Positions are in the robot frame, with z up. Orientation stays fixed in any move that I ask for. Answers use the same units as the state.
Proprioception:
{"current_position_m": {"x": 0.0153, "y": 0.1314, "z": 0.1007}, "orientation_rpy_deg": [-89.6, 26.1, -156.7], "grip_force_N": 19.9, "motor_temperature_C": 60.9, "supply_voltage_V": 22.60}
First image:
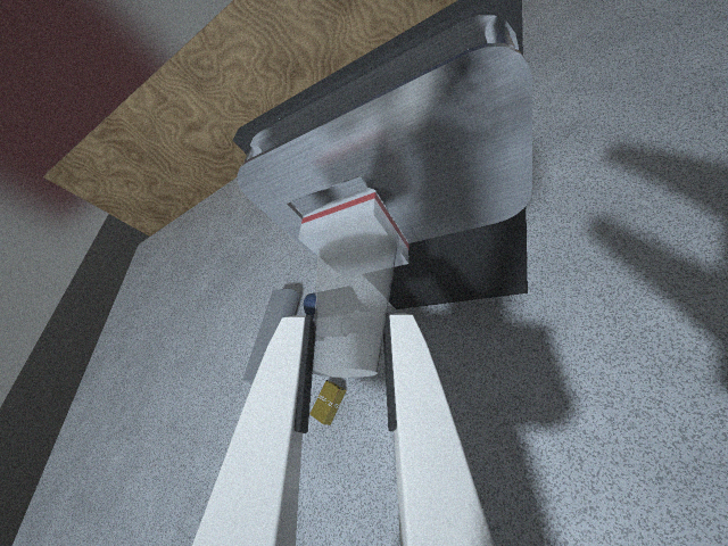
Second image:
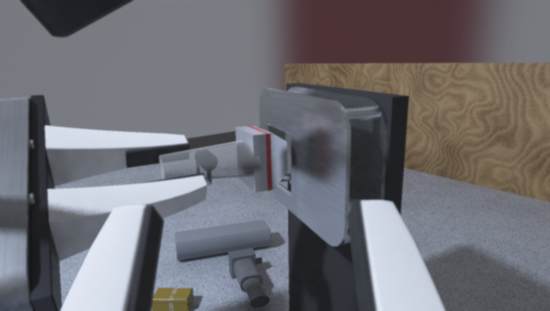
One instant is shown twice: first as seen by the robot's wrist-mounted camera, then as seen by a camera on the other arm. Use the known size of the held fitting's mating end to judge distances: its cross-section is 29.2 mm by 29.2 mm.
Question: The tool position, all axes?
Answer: {"x": 0.0153, "y": 0.1314, "z": 0.1007}
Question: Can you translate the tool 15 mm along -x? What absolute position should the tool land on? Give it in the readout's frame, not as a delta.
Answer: {"x": 0.0003, "y": 0.1314, "z": 0.1007}
